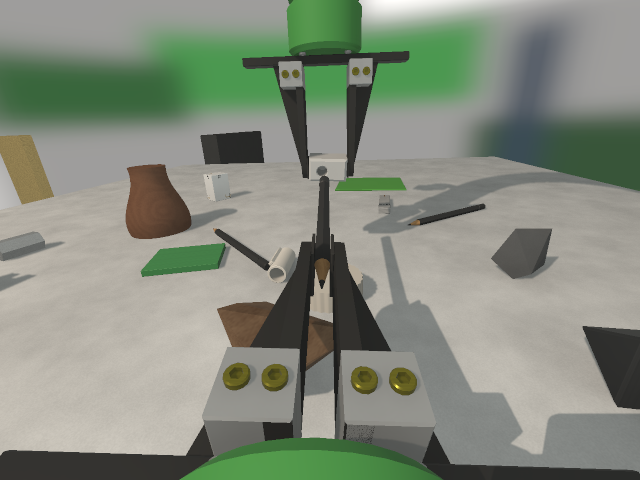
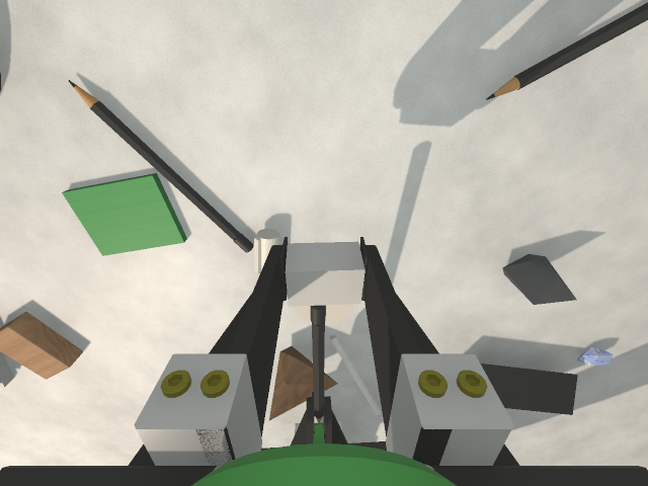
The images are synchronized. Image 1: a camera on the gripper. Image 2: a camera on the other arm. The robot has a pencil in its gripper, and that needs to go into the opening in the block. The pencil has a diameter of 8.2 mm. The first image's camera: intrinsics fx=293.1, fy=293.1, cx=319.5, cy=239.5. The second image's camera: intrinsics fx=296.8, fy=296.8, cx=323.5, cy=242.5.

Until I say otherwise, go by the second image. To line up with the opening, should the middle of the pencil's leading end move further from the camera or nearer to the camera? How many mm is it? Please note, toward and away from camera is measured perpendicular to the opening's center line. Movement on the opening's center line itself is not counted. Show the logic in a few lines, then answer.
The second image: leading end at [318, 302], opening at [313, 291]
The first image: leading end at [324, 180], opening at [322, 171]
Let g be the gap along the axis, d the offset away from the second image's camera, and s the offset to the right in the second image
s ≈ 2.0 mm
In the second image it looks 5.6 mm out along the axis: 0.69 g - 0.72 d + 0.01 s = 5.6
In the first image it looks 6.7 mm out along the axis: 0.27 g + 0.96 d - 0.05 s = 6.7
Solving: g = 12.0 mm, d = 3.7 mm
=> 3.7 mm nearer
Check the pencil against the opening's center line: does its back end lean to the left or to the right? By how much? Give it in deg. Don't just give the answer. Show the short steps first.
Leading end at [318, 302]
50 mm back along its center line: [318, 357]
If it were straight, that would be at [318, 357]
The difference has a component of 0.0 px to the left
At about 1.63 px/mm, that's 0.0 / 1.63 = 0.0 mm
Its back end leans asin(0.0 / 50) = 0° that way
=> 0°
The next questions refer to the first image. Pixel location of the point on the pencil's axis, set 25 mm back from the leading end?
[324, 190]
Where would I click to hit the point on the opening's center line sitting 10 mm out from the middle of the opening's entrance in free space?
[322, 175]
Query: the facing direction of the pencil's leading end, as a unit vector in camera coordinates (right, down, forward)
[0.02, -0.48, 0.87]
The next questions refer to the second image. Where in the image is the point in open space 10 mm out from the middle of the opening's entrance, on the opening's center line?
[314, 305]
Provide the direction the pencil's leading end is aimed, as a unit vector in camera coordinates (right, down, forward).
[0.01, -0.80, -0.60]
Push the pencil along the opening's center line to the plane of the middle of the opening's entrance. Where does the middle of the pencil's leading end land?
[317, 285]
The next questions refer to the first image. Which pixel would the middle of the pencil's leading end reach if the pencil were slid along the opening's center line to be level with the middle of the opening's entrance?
[324, 175]
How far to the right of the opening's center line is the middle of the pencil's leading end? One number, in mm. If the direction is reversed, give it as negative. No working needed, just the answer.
2.1
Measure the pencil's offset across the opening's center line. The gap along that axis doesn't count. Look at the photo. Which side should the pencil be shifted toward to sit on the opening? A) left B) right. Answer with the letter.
A
